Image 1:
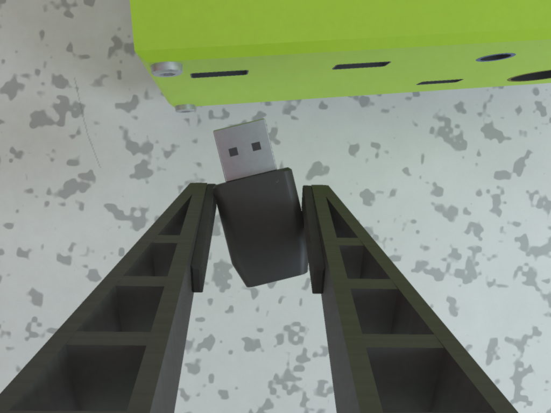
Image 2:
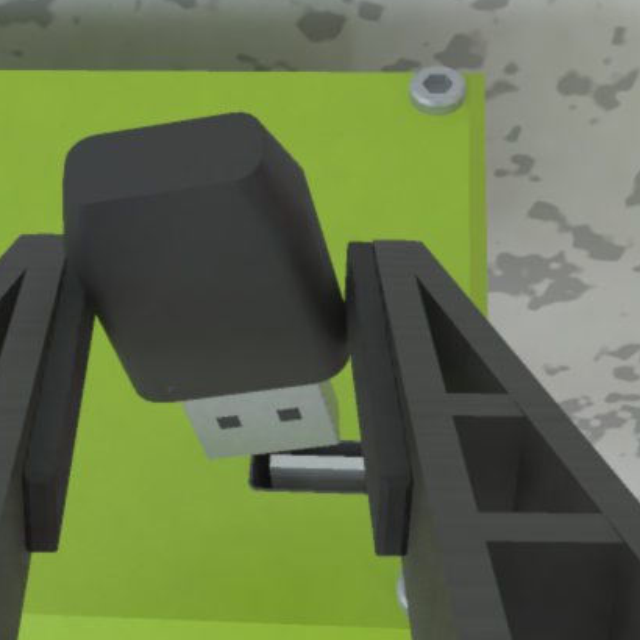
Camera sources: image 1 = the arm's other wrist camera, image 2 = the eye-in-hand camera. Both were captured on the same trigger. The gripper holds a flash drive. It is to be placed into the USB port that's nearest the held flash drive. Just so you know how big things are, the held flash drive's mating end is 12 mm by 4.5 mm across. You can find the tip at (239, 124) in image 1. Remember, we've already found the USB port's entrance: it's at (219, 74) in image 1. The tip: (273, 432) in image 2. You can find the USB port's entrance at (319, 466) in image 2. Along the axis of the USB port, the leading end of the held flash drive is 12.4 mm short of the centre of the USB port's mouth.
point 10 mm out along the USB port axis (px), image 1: (223, 117)
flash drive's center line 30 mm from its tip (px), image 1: (270, 251)
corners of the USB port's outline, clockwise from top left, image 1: (191, 73), (247, 70), (246, 74), (192, 77)
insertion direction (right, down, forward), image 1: [-0.08, -1.00, -0.06]
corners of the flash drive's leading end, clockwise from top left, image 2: (209, 419), (339, 402), (340, 445), (207, 461)
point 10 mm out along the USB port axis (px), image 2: (314, 410)
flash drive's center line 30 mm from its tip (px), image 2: (185, 215)
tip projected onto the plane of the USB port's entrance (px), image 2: (281, 500)
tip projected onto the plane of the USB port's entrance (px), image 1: (234, 69)

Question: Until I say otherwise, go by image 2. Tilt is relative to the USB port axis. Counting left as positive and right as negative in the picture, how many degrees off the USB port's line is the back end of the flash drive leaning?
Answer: 9.0°

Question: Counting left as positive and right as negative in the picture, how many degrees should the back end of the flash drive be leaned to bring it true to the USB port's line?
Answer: -9.0°

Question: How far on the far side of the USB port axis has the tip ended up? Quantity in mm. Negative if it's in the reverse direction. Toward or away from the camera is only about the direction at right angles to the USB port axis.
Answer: -3.4

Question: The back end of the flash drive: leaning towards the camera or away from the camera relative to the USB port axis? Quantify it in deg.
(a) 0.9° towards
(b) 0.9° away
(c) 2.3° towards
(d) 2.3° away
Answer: d

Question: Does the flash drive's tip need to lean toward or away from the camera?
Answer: It needs to lean away from the camera.

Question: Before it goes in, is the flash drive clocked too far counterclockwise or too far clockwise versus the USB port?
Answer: counterclockwise

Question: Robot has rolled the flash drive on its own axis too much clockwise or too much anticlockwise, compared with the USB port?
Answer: anticlockwise
